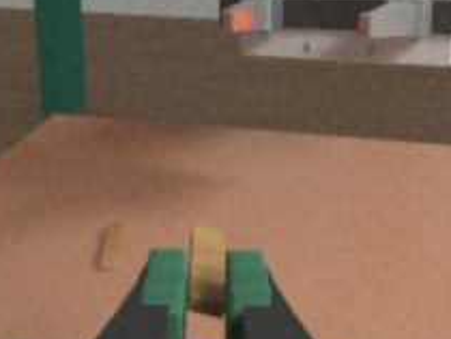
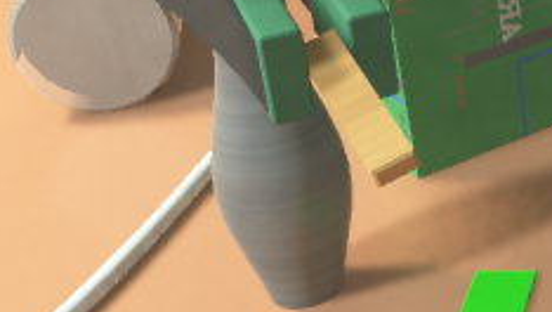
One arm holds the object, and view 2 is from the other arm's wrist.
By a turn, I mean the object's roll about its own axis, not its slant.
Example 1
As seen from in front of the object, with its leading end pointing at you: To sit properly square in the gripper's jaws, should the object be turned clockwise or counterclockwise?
Clockwise
